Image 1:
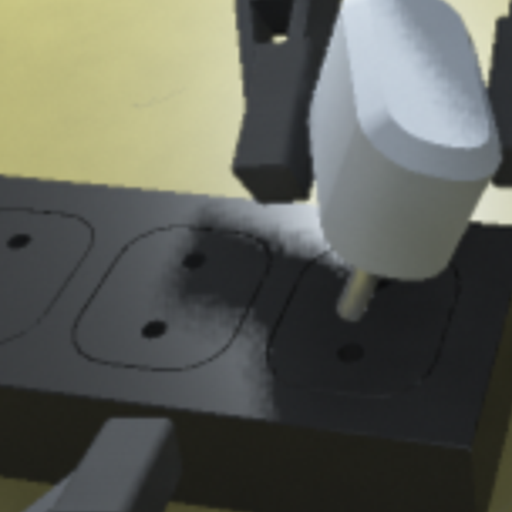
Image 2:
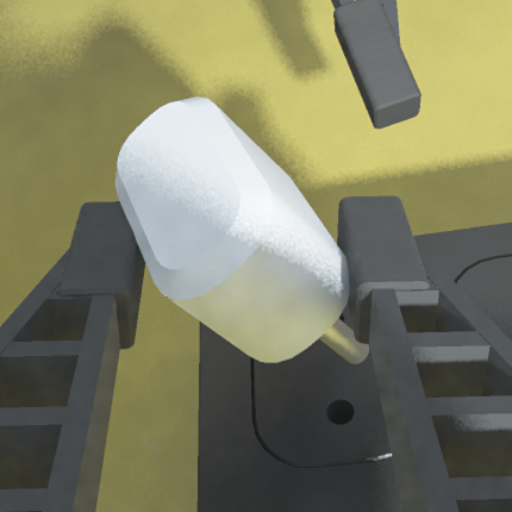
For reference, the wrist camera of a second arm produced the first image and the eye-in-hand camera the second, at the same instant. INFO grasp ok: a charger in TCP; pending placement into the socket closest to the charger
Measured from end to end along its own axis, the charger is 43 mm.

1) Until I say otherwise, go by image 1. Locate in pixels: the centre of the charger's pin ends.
(343, 268)
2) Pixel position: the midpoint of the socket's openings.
(365, 315)
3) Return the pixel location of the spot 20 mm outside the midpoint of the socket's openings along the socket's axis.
(349, 227)
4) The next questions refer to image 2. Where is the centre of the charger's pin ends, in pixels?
(335, 315)
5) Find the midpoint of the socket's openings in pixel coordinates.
(335, 364)
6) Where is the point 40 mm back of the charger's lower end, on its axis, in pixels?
(187, 190)
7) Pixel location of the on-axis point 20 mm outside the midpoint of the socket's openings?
(320, 300)
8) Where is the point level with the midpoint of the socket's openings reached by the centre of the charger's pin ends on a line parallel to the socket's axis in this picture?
(343, 354)
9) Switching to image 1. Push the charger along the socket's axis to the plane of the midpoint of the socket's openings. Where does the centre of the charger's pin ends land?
(354, 321)
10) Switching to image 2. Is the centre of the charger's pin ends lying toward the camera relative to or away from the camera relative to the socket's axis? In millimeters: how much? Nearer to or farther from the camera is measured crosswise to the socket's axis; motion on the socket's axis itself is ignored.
Away, 2 mm
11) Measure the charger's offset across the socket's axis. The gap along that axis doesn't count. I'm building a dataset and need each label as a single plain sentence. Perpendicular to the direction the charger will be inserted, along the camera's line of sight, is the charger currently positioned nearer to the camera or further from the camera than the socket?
It is positioned further from the camera.
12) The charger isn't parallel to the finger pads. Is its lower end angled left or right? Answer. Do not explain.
Right
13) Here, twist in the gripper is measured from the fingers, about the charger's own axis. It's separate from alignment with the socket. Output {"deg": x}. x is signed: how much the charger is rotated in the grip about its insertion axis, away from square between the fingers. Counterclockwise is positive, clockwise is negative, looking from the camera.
{"deg": 23}
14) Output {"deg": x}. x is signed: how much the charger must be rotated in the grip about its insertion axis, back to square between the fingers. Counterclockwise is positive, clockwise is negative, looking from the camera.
{"deg": -23}
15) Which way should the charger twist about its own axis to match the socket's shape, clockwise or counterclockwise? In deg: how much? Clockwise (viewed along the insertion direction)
Clockwise, 22 degrees
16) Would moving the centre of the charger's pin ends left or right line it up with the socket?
Left
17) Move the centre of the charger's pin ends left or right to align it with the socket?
Left
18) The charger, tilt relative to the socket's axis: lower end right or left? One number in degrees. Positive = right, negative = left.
25
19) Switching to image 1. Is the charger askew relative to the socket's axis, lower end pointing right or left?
Left
